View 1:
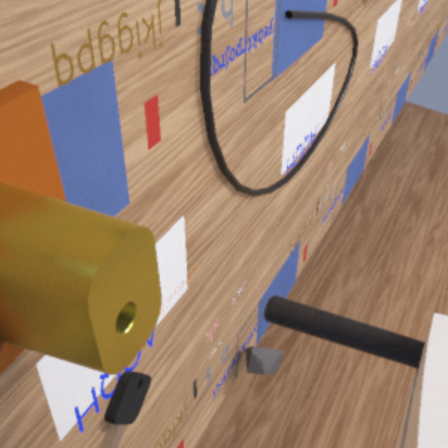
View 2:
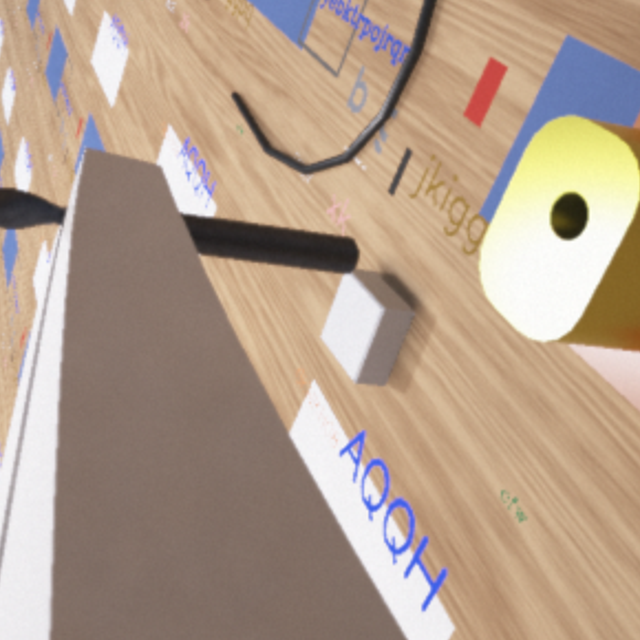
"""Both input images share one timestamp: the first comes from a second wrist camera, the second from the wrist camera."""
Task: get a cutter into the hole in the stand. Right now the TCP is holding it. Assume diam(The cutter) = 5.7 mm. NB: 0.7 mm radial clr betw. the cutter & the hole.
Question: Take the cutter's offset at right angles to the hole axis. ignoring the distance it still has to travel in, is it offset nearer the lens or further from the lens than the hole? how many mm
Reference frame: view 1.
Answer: nearer the lens, 8 mm

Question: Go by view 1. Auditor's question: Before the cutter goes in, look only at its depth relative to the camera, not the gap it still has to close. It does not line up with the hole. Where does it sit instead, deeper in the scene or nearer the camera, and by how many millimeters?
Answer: Nearer the camera, 8 mm

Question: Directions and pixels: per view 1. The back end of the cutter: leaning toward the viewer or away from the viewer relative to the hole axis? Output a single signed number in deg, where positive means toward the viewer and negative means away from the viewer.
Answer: 0

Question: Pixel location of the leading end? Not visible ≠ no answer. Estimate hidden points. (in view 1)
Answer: [268, 307]

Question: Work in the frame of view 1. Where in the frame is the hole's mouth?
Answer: [126, 318]

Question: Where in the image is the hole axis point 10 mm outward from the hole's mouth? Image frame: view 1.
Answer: [171, 332]

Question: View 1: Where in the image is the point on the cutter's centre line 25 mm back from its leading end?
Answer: [385, 344]

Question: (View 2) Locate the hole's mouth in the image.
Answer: [568, 216]

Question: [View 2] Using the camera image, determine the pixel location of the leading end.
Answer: [351, 256]

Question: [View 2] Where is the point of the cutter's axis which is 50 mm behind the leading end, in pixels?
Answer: [24, 210]

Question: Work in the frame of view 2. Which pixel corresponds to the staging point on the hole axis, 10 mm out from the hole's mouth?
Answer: [512, 206]

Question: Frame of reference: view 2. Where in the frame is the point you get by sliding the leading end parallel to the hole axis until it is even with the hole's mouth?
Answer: [518, 279]

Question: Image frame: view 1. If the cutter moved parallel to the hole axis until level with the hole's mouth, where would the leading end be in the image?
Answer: [127, 263]
